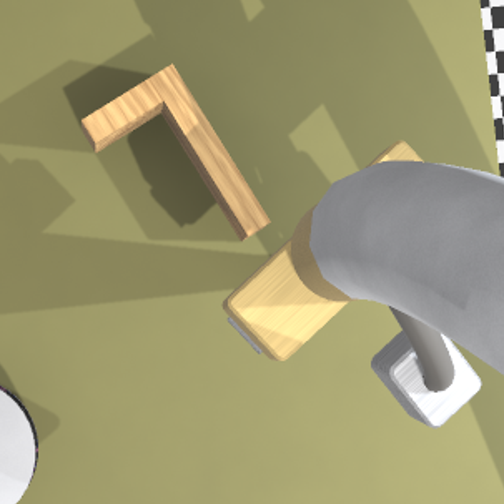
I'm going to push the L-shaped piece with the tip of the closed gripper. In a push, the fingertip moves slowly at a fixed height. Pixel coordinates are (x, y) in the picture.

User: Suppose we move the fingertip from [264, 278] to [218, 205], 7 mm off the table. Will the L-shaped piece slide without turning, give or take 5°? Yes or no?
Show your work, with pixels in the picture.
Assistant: In the picture, it goes mostly up.
The center of mass is at [181, 143].
The push's line passes through the center of mass.
Pushing up, through the center of mass, slides it with almost no turn.
Answer: Yes
